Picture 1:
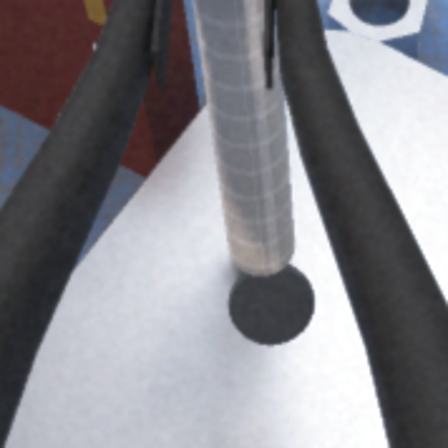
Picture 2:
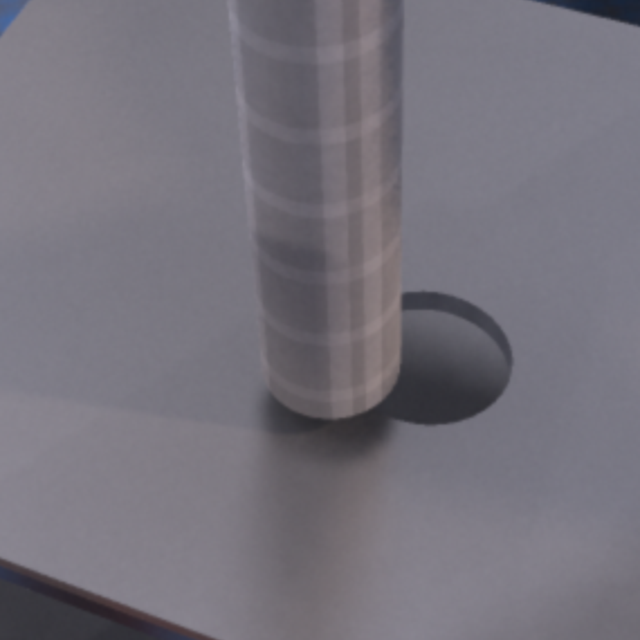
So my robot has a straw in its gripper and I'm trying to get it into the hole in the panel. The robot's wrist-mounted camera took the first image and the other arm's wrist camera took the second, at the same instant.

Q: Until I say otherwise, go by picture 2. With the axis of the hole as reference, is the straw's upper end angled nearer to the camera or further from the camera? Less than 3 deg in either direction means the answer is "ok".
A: ok
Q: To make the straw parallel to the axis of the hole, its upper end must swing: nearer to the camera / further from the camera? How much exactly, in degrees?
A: further, 1 deg
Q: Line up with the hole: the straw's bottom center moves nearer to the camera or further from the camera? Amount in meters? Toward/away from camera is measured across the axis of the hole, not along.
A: further, 0.0039 m
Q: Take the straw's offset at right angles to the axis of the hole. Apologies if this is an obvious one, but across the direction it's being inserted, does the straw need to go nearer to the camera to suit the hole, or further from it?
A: further
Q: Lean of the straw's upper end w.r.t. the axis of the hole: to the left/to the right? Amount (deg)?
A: left, 3 deg
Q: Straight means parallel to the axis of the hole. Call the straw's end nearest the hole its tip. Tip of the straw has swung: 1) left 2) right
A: 2
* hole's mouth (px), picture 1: (272,302)
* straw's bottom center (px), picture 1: (261,244)
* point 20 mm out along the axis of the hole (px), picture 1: (266,244)
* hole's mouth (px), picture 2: (426,355)
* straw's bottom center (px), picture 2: (330,362)
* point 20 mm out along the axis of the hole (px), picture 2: (443,181)
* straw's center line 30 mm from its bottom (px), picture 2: (319,80)
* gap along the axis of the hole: 0.0031 m
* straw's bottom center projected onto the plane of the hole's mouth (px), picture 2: (329,386)
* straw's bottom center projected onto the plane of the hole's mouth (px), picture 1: (262,253)
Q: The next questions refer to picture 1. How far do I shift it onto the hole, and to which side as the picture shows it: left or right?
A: 0.8 mm to the right
